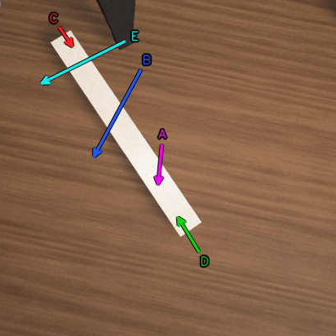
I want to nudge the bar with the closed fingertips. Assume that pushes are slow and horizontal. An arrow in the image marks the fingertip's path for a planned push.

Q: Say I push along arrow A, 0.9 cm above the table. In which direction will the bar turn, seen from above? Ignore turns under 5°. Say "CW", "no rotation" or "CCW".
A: CW

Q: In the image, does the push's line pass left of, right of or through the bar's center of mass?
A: Right of it

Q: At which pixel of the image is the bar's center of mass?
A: (124, 131)

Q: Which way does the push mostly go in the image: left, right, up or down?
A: down

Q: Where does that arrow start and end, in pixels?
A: From (161, 145) to (158, 183)
